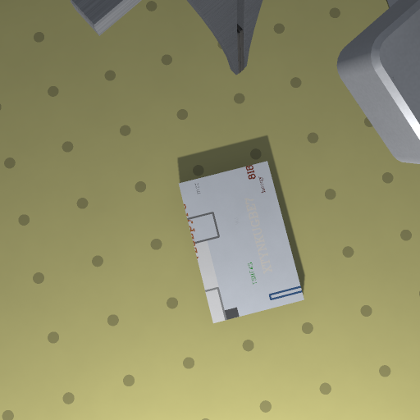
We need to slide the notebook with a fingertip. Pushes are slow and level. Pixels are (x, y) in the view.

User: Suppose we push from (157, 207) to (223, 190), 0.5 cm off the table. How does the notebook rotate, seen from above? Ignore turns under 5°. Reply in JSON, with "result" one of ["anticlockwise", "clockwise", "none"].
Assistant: {"result": "clockwise"}
